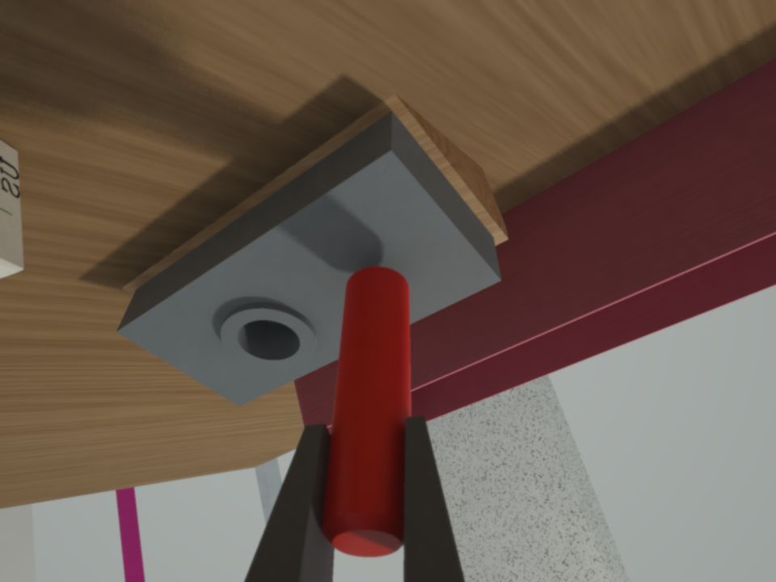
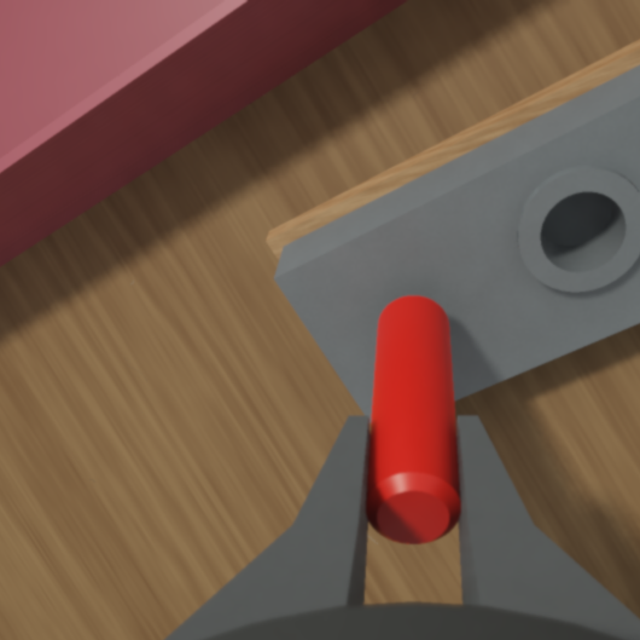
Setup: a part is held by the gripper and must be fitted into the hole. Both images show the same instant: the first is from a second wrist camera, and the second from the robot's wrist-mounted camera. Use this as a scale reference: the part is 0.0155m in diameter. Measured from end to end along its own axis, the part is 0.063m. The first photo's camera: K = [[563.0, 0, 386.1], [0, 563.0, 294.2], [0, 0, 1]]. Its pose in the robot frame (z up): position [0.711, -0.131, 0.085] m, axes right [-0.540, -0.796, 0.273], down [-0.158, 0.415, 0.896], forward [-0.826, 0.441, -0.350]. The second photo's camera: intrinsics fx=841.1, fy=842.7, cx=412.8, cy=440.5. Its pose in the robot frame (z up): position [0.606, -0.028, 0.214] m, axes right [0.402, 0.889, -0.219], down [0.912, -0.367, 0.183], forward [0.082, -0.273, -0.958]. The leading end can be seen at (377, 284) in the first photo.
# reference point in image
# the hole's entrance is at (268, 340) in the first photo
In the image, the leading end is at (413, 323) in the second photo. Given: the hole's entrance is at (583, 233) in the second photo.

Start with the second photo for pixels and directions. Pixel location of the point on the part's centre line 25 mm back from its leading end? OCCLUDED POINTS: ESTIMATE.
(413, 386)

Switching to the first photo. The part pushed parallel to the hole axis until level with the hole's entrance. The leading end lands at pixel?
(378, 277)

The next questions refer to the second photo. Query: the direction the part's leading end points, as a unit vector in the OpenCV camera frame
[0.00, -0.60, 0.80]

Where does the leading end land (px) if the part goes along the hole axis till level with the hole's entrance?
(413, 317)

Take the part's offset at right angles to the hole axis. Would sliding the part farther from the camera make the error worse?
Yes

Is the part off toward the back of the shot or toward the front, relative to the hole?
Toward the back

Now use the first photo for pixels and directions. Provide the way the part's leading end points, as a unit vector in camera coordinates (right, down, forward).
[0.02, -0.70, 0.71]

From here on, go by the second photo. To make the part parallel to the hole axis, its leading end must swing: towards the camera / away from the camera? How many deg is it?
0.5° away

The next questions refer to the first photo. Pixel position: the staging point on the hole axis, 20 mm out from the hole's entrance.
(255, 400)

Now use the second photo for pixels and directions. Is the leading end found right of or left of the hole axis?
left

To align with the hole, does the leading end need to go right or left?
right

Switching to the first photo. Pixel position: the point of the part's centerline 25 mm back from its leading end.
(374, 364)

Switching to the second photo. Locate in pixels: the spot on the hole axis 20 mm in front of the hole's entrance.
(600, 275)

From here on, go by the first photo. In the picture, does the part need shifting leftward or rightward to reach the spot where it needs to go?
It needs shifting leftward.

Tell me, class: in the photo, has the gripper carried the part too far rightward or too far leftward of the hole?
It has carried it too far rightward.
